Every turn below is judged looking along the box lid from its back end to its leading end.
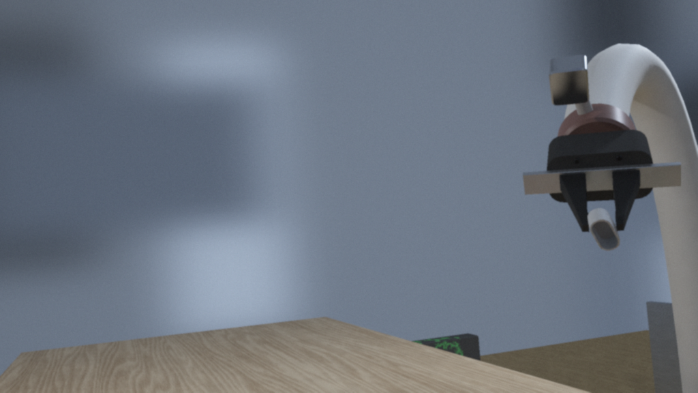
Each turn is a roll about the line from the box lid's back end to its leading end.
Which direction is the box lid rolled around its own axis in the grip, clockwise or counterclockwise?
Clockwise
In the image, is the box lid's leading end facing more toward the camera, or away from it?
Toward
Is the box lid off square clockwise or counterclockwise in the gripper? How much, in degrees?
Clockwise, 22 degrees
